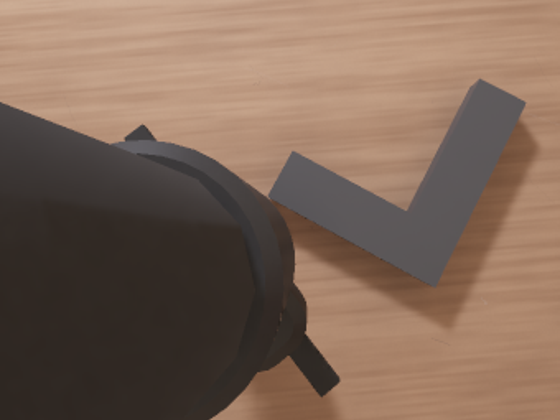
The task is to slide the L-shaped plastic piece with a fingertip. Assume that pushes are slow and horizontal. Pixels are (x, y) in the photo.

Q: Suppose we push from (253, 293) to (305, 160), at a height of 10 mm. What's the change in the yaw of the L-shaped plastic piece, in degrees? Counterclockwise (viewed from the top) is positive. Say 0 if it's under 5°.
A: -23
